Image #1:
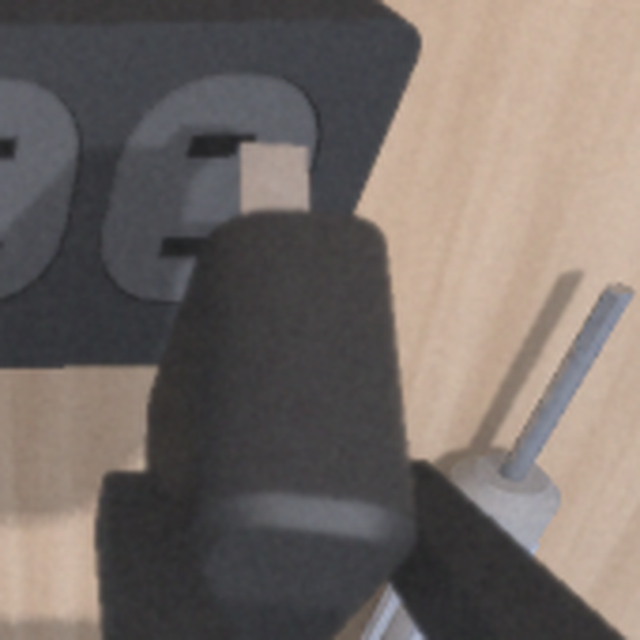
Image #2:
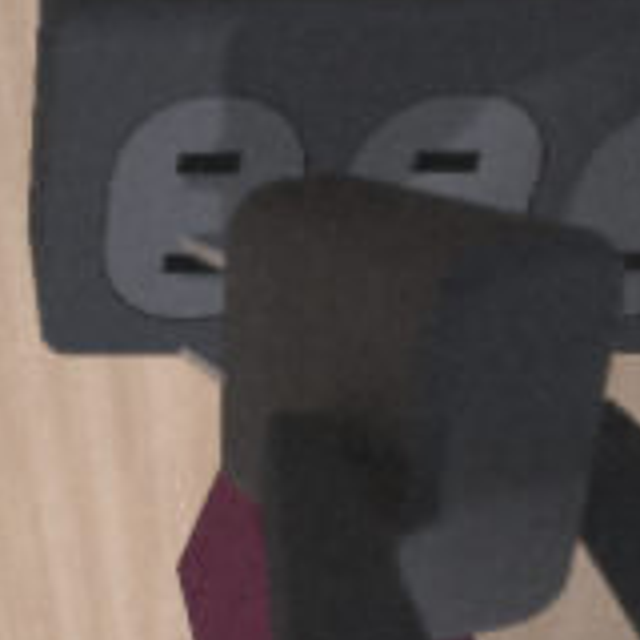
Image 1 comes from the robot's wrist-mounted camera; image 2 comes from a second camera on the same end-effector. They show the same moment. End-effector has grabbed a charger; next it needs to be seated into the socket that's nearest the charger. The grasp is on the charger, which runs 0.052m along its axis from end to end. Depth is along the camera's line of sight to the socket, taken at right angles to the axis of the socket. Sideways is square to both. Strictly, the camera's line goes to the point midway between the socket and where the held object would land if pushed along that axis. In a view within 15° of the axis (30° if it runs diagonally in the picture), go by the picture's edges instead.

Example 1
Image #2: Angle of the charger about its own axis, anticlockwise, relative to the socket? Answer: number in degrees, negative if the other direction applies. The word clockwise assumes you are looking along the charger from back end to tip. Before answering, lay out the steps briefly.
Across its tip, its midline runs from (204, 353) to (207, 231)
Matched to the socket, that would run from (201, 353) to (210, 231)
So it's rolled about 3° anticlockwise
=> 3
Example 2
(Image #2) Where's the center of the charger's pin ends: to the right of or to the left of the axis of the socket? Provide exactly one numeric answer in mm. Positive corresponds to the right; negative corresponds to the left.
-2.7
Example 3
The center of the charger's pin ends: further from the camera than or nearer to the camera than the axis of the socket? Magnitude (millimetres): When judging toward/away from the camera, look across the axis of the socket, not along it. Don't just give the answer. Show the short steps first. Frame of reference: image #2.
Image #2: tip at (205, 294), socket at (201, 214)
Image #1: tip at (251, 198), socket at (205, 198)
Let g be the gap along the axis, d the offset away from image #2's camera, and s the offset to the right in image #2
s ≈ -2.7 mm
In image #2 it looks 8.4 mm out along the axis: 0.47 g + 0.88 d + 0.02 s = 8.4
In image #1 it looks 2.8 mm out along the axis: 0.55 g - 0.81 d - 0.21 s = 2.8
Solving: g = 10.2 mm, d = 4.2 mm
=> 4.2 mm further
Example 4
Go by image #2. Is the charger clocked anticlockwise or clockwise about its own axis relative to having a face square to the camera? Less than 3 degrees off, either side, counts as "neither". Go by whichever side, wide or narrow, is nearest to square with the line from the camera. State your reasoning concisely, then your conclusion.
Across its tip, its midline runs from (204, 353) to (207, 231)
Square to the camera, that would run from (174, 349) to (238, 237)
So it's rolled about 32° anticlockwise
=> anticlockwise
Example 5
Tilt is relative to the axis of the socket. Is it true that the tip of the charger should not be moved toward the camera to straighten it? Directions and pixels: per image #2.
No
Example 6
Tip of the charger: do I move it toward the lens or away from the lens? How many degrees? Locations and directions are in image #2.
Toward the lens, 8°
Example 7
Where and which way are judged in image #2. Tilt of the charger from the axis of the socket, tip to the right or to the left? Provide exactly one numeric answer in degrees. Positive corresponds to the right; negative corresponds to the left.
-18
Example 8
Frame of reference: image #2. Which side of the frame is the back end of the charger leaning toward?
Right
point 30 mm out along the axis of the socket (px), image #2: (256, 348)
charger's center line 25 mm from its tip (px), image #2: (321, 354)
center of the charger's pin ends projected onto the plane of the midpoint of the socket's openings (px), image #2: (190, 252)
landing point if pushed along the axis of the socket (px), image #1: (222, 157)
